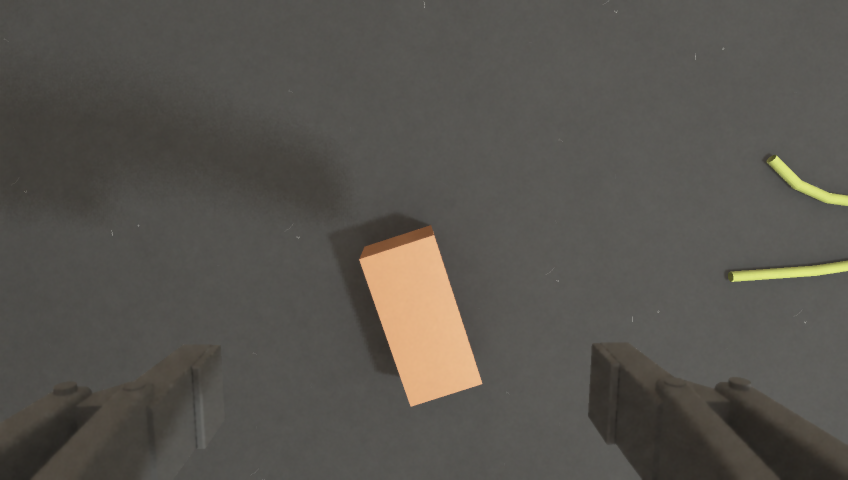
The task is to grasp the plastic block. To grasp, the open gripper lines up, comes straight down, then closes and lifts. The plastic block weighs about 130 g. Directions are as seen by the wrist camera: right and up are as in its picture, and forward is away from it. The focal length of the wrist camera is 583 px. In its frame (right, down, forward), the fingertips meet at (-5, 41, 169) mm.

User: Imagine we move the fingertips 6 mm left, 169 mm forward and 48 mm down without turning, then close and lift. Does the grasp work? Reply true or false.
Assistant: false

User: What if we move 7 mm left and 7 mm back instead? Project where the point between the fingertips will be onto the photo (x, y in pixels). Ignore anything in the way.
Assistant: (383, 387)

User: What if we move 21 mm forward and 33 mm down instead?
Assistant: (409, 466)

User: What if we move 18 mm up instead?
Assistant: (407, 317)

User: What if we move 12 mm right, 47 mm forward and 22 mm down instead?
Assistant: (444, 410)

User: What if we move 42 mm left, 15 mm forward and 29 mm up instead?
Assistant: (276, 276)

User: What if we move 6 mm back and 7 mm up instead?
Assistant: (407, 361)

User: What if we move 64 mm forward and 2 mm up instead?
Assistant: (412, 338)
